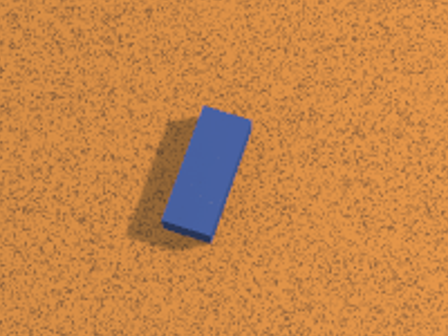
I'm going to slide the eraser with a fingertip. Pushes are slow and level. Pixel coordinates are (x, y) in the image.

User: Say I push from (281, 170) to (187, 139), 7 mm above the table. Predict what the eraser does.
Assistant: It slides, and turns counterclockwise by about 55° (seen from above).
